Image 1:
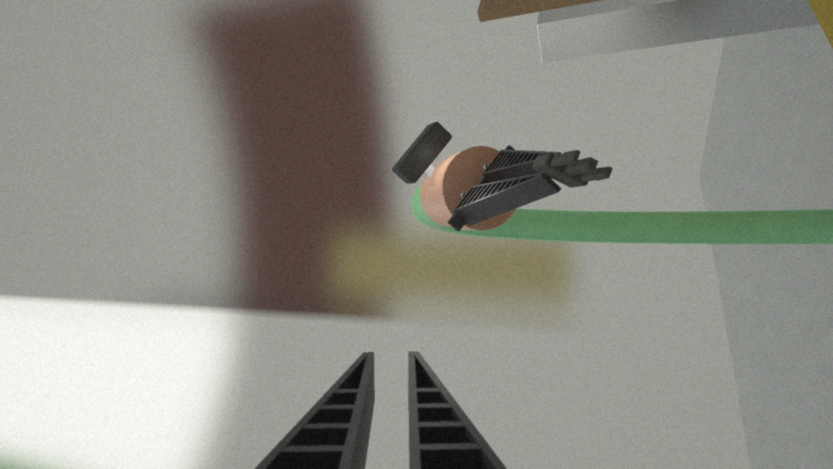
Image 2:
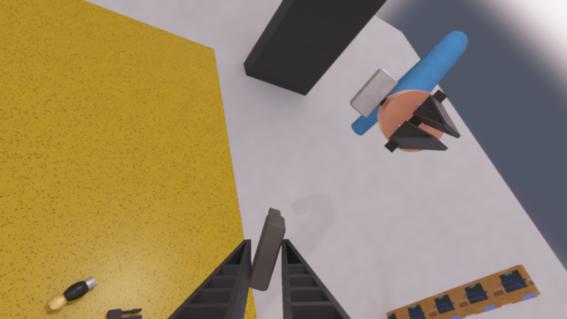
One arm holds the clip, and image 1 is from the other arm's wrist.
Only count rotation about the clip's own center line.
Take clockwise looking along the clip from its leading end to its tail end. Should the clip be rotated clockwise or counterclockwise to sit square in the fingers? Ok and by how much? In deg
Clockwise, 16.9°
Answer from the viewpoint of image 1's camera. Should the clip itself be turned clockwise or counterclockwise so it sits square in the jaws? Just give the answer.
Clockwise
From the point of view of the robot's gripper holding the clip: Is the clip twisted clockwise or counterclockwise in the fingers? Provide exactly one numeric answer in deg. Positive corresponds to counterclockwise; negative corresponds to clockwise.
-16.9
